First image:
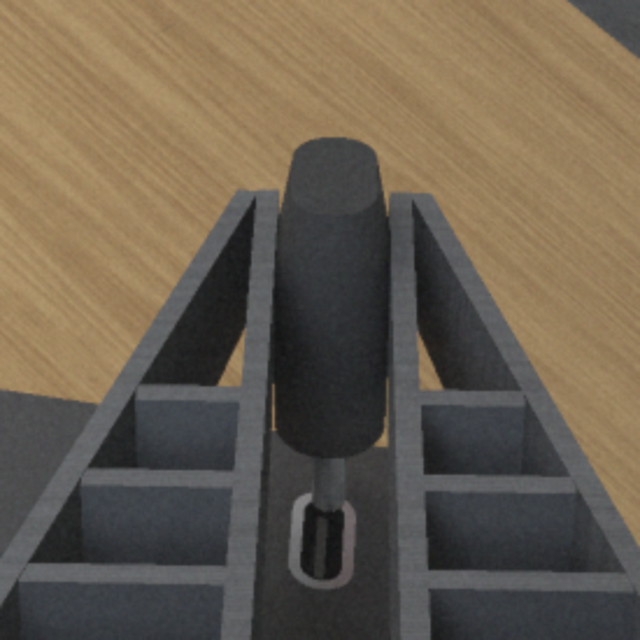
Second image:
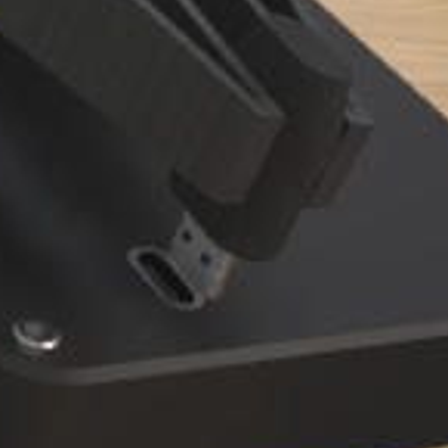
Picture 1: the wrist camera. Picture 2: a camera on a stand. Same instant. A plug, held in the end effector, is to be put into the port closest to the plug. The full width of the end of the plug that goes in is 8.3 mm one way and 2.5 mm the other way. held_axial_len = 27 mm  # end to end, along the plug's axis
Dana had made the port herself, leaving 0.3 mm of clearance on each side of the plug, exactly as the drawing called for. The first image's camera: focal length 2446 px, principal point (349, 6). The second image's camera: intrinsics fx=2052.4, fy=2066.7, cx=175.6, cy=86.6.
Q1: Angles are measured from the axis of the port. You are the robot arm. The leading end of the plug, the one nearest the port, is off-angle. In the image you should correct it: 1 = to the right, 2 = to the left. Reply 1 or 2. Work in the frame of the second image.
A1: 1
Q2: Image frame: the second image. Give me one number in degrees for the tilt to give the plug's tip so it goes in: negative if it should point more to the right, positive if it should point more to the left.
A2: -8°
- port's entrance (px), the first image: (322, 539)
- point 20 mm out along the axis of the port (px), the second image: (219, 105)
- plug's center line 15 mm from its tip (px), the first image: (331, 313)
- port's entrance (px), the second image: (165, 277)
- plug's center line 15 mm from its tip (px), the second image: (255, 149)
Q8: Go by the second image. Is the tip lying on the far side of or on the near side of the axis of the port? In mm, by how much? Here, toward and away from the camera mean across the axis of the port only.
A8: 2.7 mm to the near side
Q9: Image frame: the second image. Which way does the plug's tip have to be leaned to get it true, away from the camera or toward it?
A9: Away
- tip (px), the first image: (328, 479)
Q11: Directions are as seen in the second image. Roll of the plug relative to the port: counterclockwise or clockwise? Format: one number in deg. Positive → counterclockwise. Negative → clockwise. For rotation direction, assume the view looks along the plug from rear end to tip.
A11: 2
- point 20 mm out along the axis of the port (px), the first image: (366, 329)
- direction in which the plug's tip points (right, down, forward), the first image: [-0.02, 0.90, 0.44]
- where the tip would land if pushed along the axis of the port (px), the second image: (184, 299)
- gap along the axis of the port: 2.9 mm
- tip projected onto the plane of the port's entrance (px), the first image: (322, 507)
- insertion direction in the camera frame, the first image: [-0.16, 0.86, 0.49]
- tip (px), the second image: (192, 275)
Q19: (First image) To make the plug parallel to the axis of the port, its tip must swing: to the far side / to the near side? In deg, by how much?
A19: 2° to the far side
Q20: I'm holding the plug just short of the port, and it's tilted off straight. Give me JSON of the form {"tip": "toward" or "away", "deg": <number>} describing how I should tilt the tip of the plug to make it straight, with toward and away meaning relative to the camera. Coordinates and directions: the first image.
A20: {"tip": "away", "deg": 2}
